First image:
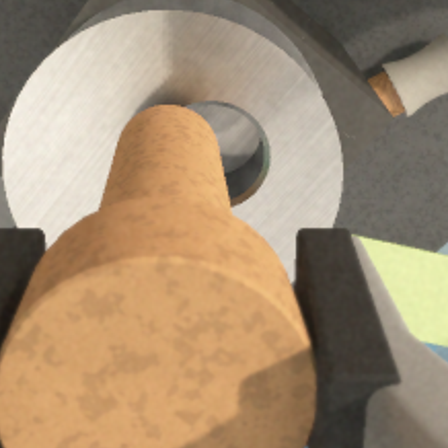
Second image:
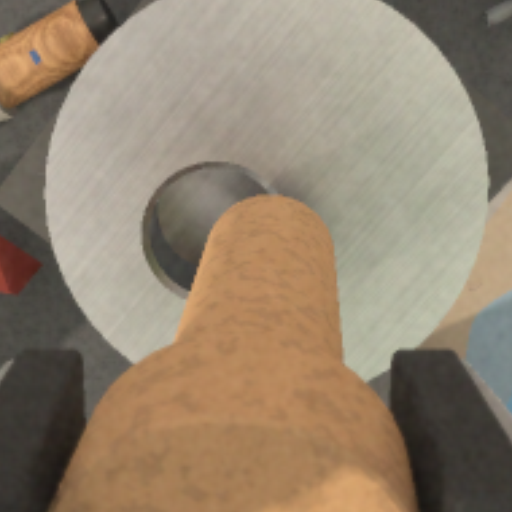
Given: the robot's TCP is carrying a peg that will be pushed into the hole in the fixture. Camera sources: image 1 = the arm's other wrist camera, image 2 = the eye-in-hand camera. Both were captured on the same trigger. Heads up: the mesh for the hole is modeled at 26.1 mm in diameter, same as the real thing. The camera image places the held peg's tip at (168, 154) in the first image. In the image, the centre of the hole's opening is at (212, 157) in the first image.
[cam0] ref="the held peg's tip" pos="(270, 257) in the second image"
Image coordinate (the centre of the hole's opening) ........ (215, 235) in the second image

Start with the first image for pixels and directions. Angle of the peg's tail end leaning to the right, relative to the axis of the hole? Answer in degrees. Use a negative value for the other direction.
3.6
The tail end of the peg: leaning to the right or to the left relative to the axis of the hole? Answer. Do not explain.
right
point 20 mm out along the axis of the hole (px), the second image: (213, 263)
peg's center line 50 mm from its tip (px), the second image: (255, 375)
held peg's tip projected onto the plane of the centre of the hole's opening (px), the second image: (269, 249)
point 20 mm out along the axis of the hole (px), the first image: (209, 189)
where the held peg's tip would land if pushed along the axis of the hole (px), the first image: (169, 146)
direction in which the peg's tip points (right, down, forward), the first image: [-0.07, -0.33, 0.94]
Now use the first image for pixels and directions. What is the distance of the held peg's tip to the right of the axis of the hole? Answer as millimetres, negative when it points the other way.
-10.7
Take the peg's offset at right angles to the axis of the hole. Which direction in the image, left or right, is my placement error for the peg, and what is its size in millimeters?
Left, 10.7 mm
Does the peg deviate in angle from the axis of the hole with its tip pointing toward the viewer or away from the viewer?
away
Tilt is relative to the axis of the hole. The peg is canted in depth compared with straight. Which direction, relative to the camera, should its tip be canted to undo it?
Toward the camera
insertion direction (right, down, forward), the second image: [0.00, -0.26, 0.97]
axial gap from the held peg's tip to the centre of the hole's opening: 5.5 mm
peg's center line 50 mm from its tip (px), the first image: (164, 241)
